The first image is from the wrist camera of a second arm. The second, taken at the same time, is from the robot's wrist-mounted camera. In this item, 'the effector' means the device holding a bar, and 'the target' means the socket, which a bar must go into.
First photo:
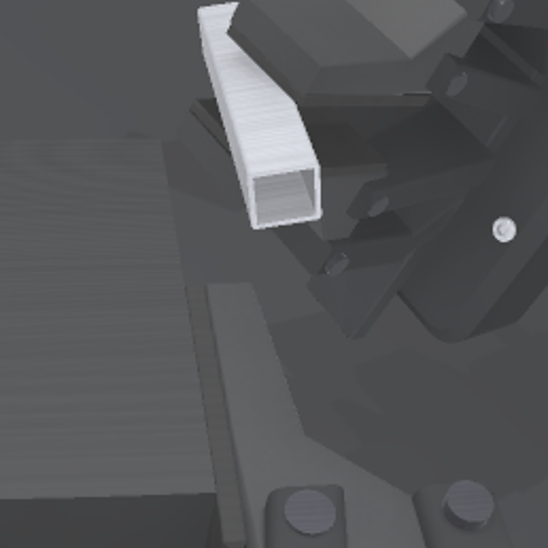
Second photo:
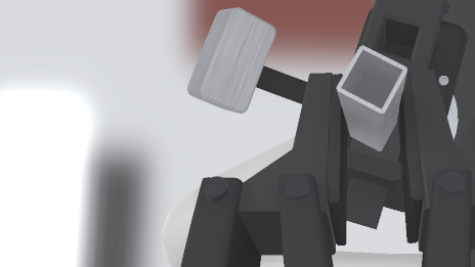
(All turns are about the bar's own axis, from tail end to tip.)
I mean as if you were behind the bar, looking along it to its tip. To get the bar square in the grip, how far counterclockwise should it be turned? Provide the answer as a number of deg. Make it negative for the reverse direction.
30
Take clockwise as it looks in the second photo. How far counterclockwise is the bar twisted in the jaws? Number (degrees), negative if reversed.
-30
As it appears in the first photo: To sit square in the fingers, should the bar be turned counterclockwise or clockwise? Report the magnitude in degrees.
clockwise, 30°
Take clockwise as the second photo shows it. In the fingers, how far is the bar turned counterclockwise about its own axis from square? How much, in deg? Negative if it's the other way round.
-30
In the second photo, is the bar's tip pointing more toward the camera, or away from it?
away
